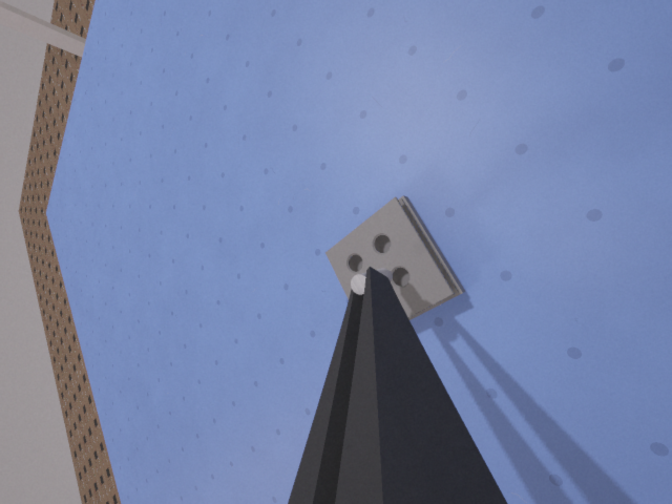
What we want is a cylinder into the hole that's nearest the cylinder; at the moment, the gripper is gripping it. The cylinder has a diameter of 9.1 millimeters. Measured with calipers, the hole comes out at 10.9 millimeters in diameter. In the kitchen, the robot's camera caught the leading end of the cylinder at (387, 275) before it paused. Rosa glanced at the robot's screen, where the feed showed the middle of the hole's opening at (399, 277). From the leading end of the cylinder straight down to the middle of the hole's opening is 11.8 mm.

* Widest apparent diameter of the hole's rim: 19 px
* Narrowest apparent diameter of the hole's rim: 17 px
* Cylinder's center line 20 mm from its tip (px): (371, 280)
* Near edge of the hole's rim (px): (408, 275)
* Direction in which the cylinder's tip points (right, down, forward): [0.50, -0.08, 0.86]
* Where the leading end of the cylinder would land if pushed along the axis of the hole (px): (396, 274)
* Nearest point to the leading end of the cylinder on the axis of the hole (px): (390, 278)
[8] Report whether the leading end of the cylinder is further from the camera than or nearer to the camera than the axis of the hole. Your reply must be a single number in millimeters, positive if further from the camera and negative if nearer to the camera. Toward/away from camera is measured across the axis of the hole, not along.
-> +1.5
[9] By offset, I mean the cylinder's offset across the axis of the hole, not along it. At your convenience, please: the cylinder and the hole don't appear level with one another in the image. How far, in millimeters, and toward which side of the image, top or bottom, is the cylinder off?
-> Toward the top, 2.0 mm
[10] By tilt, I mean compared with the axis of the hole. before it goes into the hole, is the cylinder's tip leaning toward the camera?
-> no
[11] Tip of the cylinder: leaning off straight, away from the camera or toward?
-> Away
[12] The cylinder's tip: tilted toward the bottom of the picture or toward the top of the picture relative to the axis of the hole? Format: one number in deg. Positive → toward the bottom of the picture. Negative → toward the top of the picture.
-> -3.3
